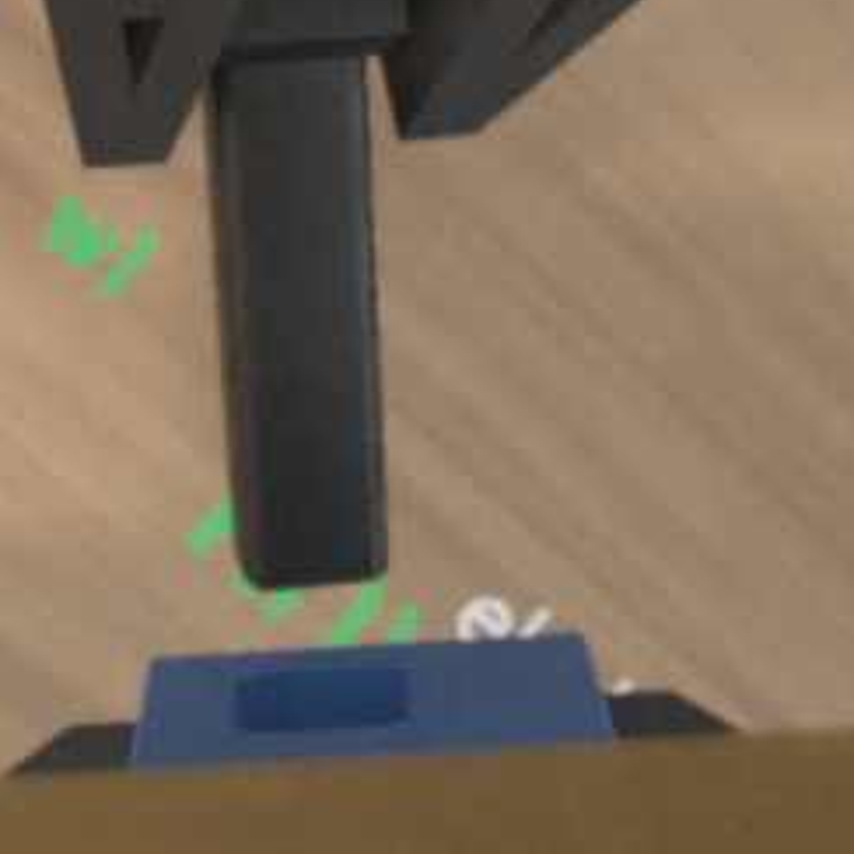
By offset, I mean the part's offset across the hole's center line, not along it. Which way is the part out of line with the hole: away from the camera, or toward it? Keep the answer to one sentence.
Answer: It is out of line away from the camera.
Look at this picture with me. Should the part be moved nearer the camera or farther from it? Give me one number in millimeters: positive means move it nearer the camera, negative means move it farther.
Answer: +11.2 mm
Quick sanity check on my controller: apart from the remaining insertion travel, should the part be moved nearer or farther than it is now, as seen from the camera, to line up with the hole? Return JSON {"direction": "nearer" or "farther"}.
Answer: {"direction": "nearer"}
